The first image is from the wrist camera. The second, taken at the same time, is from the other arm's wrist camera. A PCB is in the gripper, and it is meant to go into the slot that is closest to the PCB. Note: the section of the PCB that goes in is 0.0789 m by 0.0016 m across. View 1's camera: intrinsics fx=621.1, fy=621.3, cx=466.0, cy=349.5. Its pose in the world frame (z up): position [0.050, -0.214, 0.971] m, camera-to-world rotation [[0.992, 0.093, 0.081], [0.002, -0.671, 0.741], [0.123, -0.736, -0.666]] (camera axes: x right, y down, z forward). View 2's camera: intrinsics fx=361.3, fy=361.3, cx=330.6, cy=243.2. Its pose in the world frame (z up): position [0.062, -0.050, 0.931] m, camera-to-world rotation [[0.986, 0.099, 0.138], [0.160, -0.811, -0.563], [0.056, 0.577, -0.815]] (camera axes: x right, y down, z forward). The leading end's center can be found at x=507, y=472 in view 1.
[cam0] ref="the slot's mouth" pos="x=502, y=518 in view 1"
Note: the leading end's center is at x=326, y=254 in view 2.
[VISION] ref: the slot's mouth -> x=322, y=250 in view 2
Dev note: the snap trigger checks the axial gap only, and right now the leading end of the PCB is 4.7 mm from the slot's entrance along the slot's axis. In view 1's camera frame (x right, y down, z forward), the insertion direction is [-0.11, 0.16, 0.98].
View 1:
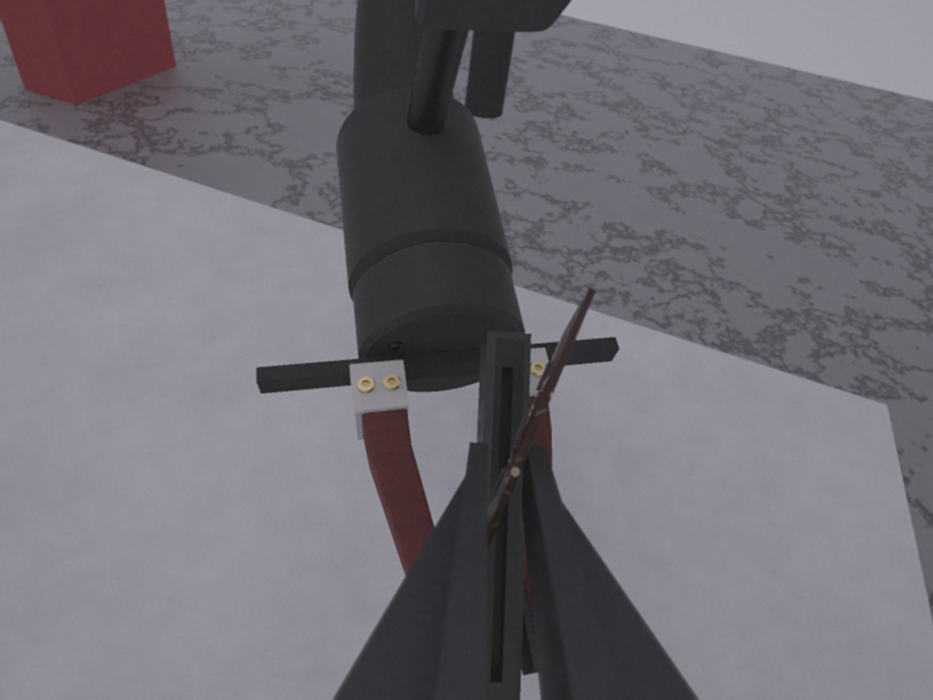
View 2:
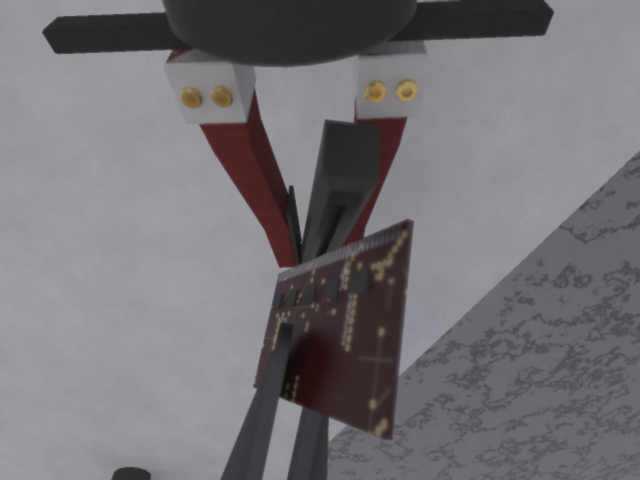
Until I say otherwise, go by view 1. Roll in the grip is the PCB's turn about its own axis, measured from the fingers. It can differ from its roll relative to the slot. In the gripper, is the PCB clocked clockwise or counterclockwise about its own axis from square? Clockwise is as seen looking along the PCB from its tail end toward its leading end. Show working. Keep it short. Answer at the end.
Across its leading end, its midline runs from x=447, y=613 to x=562, y=342
Square in the fingers, that would run from x=502, y=627 to x=511, y=330
So it's rolled about 21° clockwise
So: Clockwise
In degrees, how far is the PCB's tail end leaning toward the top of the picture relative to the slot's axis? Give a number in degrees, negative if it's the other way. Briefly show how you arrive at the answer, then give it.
Leading end at x=507, y=472
30 mm back along its center line: x=513, y=470
If it were straight, that would be at x=531, y=476
The difference has a component of 5.4 px toward the top of the picture
At about 4.81 px/mm, that's 5.4 / 4.81 = 1.1 mm
Its tail end leans asin(1.1 / 30) = 2° that way, so its leading end points toward the bottom of the picture
So: 2
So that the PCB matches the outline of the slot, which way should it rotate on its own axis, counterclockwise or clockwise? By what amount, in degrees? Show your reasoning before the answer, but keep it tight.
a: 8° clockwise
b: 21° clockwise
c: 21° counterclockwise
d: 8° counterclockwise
Across its leading end, its midline runs from x=447, y=613 to x=562, y=342
Matched to the slot, that would run from x=502, y=627 to x=511, y=330
So it's rolled about 21° clockwise
So: c
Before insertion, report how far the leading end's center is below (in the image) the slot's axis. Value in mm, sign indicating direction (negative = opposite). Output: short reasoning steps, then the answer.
Leading end at x=507, y=472, slot at x=502, y=518
Gap along the axis ≈ 4.7 mm
Pushed straight in, it lands at x=504, y=471
Its miss has a component of 46.3 px toward the top of the picture
Scale that way ≈ 3.87 px/mm
Offset = 46.3 / 3.87 = 12.0 mm
So: -12.0
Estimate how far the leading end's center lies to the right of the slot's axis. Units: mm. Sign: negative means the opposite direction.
0.7
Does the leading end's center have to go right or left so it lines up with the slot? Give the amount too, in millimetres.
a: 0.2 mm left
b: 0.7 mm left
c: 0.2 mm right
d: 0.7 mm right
b
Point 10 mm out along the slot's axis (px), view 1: x=508, y=522
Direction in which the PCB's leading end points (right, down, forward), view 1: [0.02, 0.20, 0.98]
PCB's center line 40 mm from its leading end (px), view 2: x=301, y=392
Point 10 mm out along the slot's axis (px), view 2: x=320, y=278
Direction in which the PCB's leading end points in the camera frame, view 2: [0.17, -0.93, 0.34]
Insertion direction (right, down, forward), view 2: [0.04, -0.96, 0.29]
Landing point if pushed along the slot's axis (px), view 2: x=326, y=240
